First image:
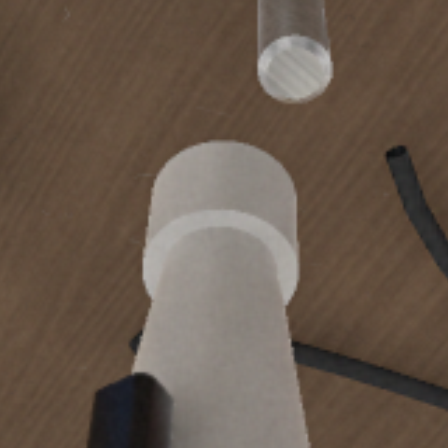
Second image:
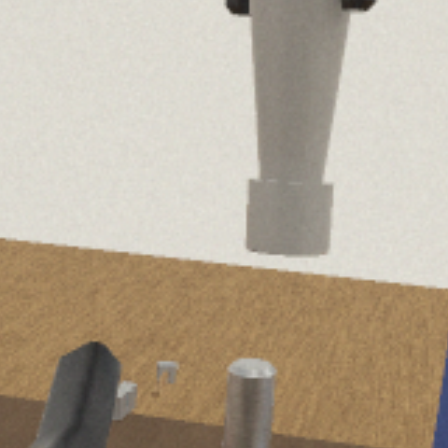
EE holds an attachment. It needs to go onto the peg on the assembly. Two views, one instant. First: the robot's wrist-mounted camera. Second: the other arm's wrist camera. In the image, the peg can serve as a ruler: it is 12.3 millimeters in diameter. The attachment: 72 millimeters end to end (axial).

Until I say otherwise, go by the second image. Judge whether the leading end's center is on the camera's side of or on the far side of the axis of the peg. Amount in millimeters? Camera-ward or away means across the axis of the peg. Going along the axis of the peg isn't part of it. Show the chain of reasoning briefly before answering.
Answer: The second image: leading end at [287, 250], peg at [252, 363]
The first image: leading end at [224, 201], peg at [295, 73]
Let g be the gap along the axis, d the offset away from the second image's camera, and s the offset to the right in the second image
s ≈ 6.4 mm
In the second image it looks 29.4 mm out along the axis: 0.94 g + 0.33 d = 29.4
In the first image it looks 18.1 mm out along the axis: 0.4 g + 0.8 d - 0.44 s = 18.1
Solving: g = 26.8 mm, d = 12.7 mm
So: 12.7 mm to the far side
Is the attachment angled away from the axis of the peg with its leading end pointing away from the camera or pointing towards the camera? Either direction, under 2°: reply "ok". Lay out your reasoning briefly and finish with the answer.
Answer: If it were straight, the attachment would be seen about 78° from end-on
It's seen about 83° from end-on
Its tail end leans 83 - 78 = 5° away from the camera, so its leading end points towards the camera
So: towards
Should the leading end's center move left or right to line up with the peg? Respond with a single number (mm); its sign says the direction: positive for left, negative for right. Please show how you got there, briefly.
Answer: Leading end at [287, 250], peg at [252, 363]
Gap along the axis ≈ 26.7 mm
Pushed straight on, it lands at [278, 350]
Its miss has a component of 24.9 px right
Scale that way ≈ 3.88 px/mm
Offset = 24.9 / 3.88 = 6.4 mm
So: +6.4
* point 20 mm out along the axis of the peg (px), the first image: [298, 126]
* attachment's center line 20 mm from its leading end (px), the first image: [219, 285]
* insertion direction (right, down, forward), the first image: [0.00, -0.56, 0.83]
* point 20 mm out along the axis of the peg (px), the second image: [258, 286]
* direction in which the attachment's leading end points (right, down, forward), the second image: [-0.05, 0.96, 0.26]
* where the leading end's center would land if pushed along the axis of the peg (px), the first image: [227, 122]
